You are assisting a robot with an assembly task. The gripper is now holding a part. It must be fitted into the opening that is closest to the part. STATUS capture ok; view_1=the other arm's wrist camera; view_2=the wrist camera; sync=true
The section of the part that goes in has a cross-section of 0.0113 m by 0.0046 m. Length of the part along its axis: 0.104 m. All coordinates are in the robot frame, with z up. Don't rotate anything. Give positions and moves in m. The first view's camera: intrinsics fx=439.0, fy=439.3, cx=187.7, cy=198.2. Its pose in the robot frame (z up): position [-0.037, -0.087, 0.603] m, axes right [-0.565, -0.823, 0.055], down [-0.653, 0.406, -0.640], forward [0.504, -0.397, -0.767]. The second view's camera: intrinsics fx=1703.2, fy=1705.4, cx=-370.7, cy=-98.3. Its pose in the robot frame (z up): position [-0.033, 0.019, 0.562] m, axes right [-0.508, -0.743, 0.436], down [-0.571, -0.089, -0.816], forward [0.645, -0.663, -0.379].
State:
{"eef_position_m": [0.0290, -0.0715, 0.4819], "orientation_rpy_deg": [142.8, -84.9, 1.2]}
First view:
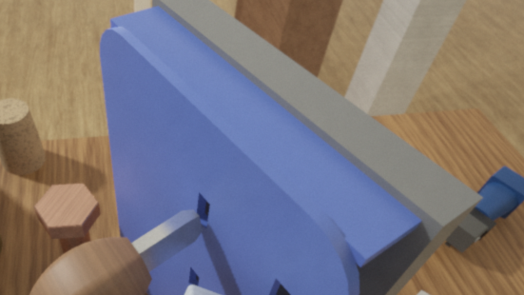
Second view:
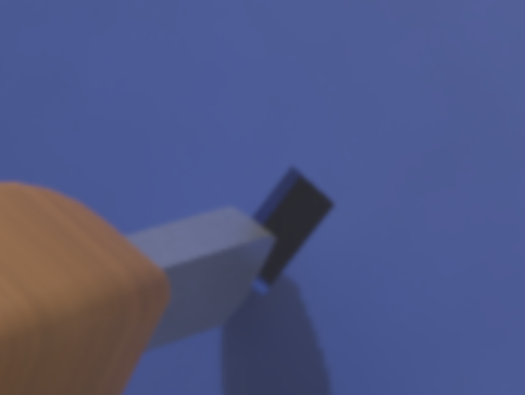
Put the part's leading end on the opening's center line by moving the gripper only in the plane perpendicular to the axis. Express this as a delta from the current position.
[-0.0001, 0.0000, 0.0037]
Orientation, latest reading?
[142.8, -84.9, 1.2]
